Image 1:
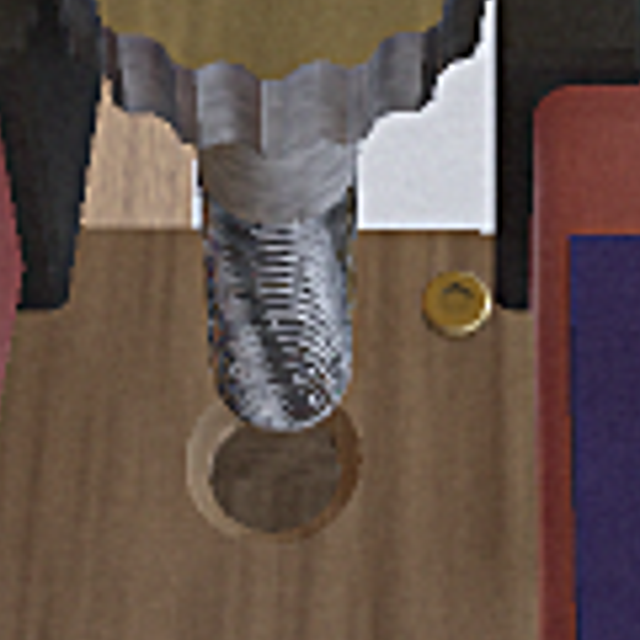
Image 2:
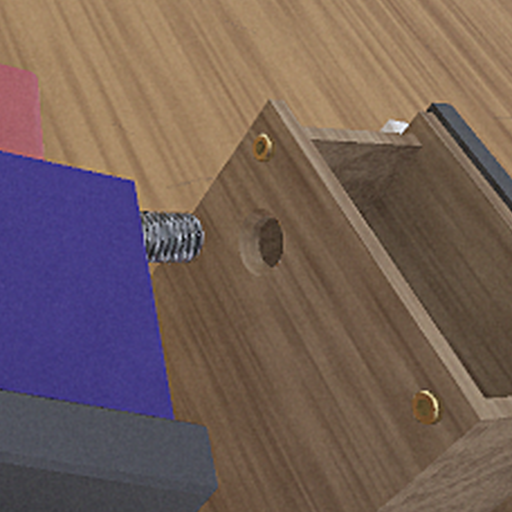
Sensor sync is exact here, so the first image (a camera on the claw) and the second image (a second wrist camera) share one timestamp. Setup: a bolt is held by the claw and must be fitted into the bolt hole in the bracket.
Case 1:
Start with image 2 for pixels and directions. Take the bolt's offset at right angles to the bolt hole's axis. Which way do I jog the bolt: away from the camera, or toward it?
away
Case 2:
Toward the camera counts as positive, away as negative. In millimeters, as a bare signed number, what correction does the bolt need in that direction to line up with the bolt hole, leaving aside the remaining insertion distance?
-0.9
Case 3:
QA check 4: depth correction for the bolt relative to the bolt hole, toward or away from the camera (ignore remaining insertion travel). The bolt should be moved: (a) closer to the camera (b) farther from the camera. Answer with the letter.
b
